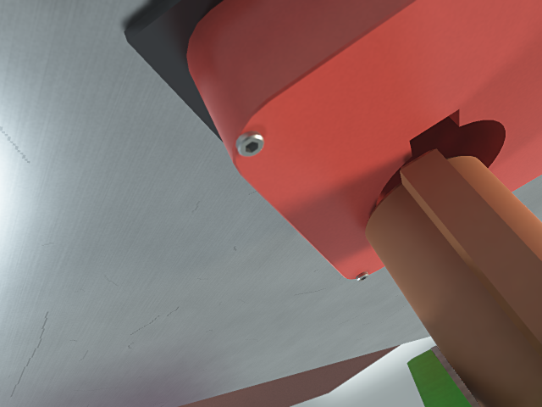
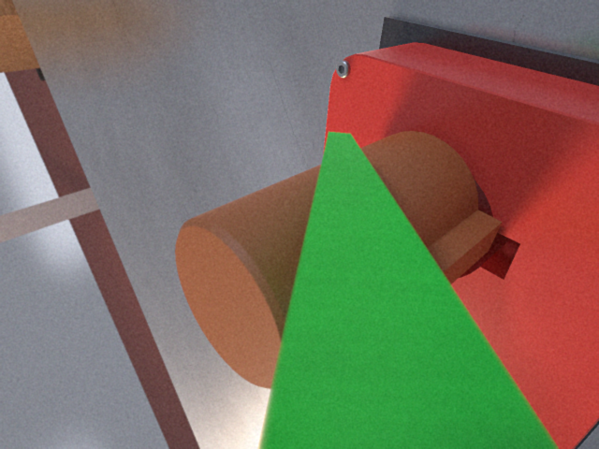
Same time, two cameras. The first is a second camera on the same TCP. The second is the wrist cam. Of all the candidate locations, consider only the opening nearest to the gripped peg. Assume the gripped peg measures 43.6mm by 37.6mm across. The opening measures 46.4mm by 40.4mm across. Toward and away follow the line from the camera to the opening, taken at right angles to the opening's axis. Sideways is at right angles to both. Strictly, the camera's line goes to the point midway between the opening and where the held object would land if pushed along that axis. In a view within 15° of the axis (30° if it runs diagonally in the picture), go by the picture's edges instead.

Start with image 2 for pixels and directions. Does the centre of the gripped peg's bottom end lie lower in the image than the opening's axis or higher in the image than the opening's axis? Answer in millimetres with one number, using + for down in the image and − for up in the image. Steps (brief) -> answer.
Tip at (417, 193), opening at (427, 218)
Gap along the axis ≈ 1.3 mm
Pushed straight in, it lands at (420, 191)
Its miss has a component of 26.3 px up in the image
Scale that way ≈ 3.37 px/mm
Offset = 26.3 / 3.37 = 7.8 mm
Answer: -7.8

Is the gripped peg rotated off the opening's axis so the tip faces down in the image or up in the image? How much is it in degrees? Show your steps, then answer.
Tip at (417, 193)
50 mm back along its center line: (295, 265)
If it were straight, that would be at (294, 264)
The difference has a component of 2.0 px down in the image
At about 4.45 px/mm, that's 2.0 / 4.45 = 0.4 mm
Its tail end leans asin(0.4 / 50) = 0° that way
Answer: 0°

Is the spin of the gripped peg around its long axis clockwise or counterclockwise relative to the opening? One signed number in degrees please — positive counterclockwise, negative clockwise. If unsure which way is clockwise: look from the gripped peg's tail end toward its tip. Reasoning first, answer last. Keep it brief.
Across its tip, its midline runs from (364, 164) to (482, 227)
Matched to the opening, that would run from (363, 167) to (483, 224)
So it's rolled about 2° clockwise
Answer: -2

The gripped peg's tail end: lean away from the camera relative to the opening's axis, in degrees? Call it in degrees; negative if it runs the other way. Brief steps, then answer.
Tip at (417, 193)
50 mm back along its center line: (295, 265)
If it were straight, that would be at (294, 264)
The difference has a component of 0.4 px toward the camera
At about 2.42 px/mm, that's 0.4 / 2.42 = 0.2 mm
Its tail end leans asin(0.2 / 50) = 0° that way
Answer: 0
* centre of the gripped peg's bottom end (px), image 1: (420, 201)
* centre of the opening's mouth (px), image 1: (439, 177)
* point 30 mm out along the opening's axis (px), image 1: (517, 267)
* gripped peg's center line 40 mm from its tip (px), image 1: (522, 327)
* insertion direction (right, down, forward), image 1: [-0.38, -0.74, 0.55]
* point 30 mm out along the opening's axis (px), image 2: (364, 259)
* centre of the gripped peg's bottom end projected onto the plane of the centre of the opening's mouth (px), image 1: (417, 198)

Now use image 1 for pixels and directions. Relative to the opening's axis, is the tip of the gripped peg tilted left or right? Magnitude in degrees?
0°

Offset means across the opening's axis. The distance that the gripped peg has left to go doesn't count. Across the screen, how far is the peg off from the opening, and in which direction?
8.0 mm to the left

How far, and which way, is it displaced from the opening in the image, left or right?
8.0 mm left
